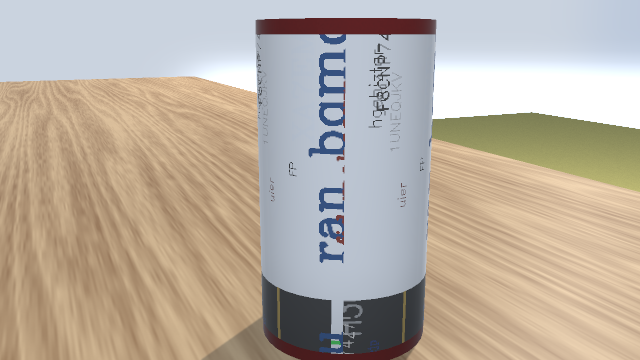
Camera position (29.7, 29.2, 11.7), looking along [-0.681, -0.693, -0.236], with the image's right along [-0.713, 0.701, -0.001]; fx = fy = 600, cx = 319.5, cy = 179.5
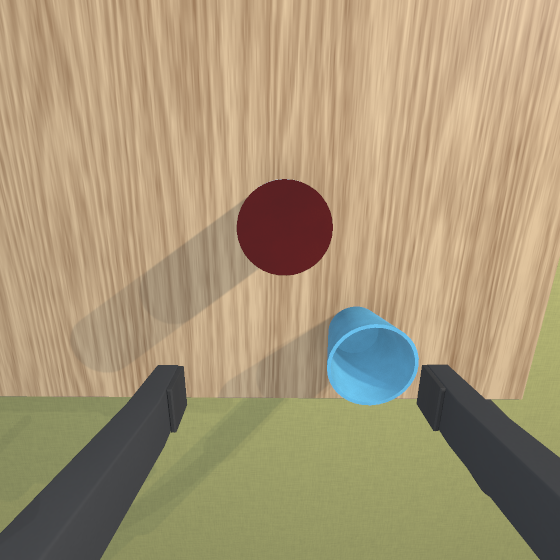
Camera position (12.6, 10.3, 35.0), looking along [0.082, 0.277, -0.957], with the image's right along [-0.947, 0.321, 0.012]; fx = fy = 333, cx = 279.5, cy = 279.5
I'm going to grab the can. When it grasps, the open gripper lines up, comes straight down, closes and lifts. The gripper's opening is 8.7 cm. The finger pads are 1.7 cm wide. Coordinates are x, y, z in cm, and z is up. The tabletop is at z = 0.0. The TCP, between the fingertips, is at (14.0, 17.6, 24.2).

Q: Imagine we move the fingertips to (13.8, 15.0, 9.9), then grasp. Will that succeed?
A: Yes
